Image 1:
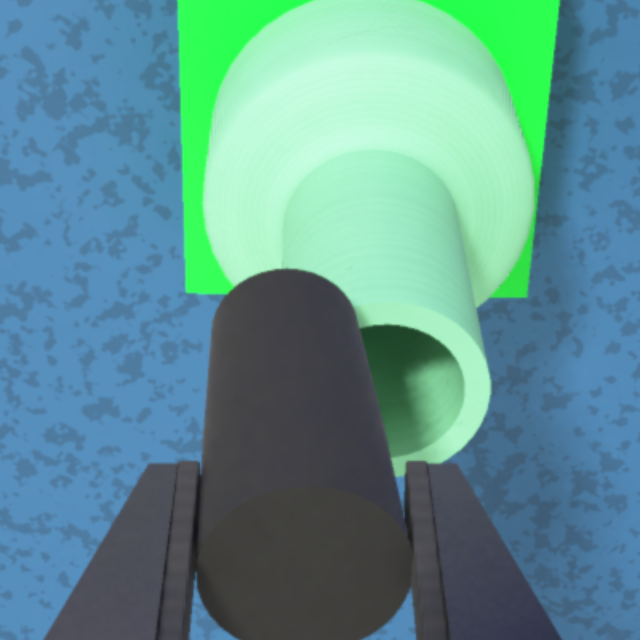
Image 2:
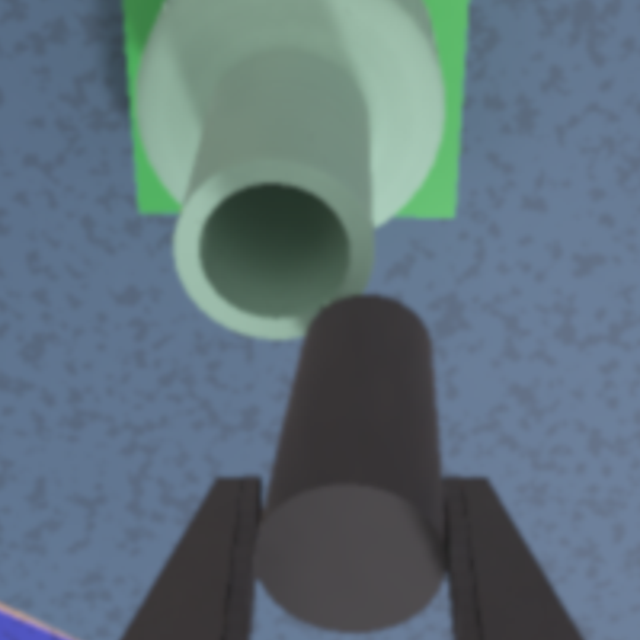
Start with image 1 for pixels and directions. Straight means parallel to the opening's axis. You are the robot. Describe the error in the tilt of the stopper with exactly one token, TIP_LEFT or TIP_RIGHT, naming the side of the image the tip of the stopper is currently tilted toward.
TIP_LEFT
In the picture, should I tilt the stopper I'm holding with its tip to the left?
No
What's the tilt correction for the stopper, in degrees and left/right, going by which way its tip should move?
3° right
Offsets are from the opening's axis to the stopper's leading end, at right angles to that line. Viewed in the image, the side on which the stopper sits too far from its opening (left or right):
Left
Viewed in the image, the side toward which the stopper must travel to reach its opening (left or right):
Right
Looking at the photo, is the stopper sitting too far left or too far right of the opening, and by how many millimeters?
Too far left, 11 mm
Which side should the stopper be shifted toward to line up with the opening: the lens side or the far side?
the far side
